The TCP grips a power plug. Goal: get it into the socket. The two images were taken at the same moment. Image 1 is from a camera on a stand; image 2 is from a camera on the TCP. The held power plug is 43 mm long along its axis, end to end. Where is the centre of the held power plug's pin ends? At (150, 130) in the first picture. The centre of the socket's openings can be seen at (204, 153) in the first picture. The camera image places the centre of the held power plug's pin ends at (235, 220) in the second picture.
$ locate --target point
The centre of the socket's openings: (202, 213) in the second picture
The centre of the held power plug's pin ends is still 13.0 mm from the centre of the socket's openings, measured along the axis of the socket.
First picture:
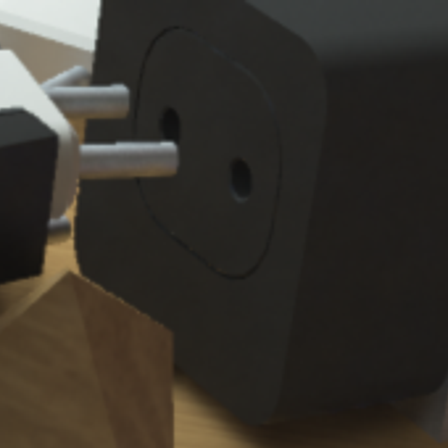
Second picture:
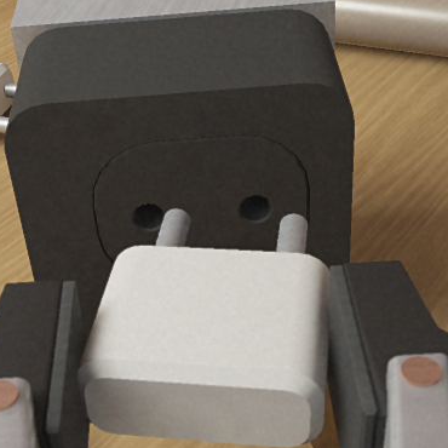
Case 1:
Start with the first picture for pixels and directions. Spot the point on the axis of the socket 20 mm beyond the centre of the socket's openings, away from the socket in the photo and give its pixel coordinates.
(81, 168)
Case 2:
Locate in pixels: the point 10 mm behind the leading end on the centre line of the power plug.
(81, 132)
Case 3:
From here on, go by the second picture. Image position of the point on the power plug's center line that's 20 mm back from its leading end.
(219, 298)
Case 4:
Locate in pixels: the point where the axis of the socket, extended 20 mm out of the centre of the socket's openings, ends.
(206, 284)
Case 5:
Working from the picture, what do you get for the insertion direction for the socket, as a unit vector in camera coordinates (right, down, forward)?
[-0.03, -0.63, 0.77]
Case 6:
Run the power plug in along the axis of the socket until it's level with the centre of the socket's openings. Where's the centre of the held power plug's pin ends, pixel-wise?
(230, 177)
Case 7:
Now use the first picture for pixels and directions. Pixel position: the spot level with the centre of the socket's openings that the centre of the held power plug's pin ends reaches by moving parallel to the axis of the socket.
(231, 120)
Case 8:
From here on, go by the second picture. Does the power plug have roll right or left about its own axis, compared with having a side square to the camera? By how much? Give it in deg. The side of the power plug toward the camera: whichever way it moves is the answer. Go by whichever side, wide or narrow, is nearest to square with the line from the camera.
11° left
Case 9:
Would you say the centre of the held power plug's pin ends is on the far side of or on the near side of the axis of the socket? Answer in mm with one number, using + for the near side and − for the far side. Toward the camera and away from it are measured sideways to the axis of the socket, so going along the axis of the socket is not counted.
7
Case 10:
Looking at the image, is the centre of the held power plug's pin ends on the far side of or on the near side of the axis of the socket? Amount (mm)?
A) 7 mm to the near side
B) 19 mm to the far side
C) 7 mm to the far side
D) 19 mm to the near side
A
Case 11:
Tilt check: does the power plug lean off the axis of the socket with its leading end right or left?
Right
